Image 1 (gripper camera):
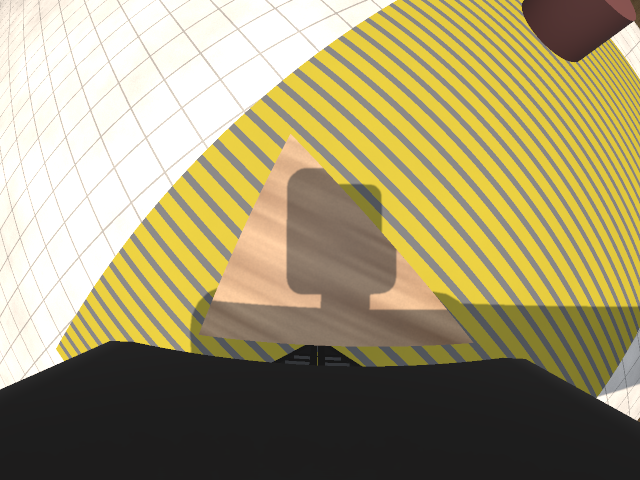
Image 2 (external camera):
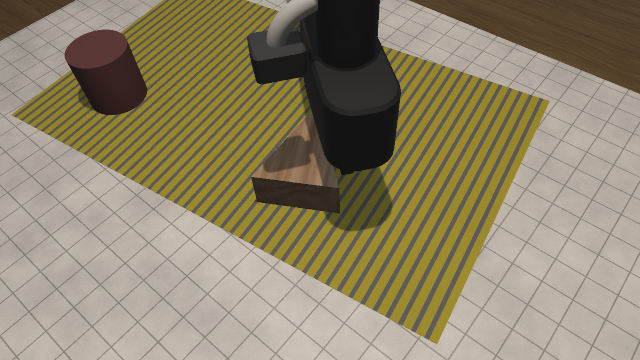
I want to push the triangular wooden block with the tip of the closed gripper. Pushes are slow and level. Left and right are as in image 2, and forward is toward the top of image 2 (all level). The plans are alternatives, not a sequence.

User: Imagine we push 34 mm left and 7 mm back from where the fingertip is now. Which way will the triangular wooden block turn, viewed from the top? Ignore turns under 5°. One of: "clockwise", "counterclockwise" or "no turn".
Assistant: no turn

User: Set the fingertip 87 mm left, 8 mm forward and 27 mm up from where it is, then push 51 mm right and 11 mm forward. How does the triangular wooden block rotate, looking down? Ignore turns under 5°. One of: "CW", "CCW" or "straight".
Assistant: CW

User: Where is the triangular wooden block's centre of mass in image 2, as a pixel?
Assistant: (303, 168)

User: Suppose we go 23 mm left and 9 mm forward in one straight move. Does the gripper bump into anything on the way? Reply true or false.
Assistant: true

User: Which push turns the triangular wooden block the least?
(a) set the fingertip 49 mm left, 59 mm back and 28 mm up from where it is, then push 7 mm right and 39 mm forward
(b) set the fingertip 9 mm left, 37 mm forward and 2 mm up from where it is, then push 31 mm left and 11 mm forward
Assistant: (a)

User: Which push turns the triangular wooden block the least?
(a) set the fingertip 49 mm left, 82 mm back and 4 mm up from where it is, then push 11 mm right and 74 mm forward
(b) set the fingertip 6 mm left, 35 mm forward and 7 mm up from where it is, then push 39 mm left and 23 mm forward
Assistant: (a)

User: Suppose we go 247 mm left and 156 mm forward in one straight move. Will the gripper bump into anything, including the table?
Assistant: Yes.
